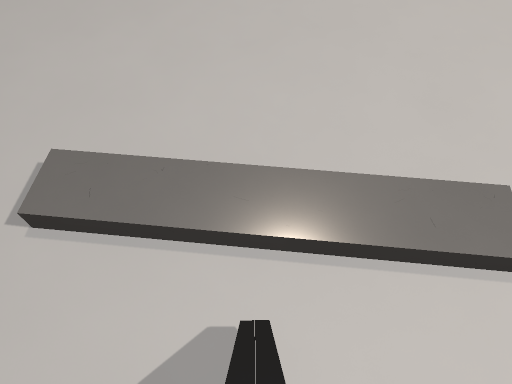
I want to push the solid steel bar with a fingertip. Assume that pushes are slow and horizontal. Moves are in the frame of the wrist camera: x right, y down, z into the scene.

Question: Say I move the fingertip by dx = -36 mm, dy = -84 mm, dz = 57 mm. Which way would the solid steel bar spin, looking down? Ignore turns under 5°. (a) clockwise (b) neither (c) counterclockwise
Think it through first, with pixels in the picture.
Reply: The push goes from (254, 332) to (192, 147).
In the picture, it goes mostly up.
The center of mass is at (269, 206).
The push's line passes left of the center of mass.
Pushing up, left of the center of mass, turns it clockwise.
Answer: a
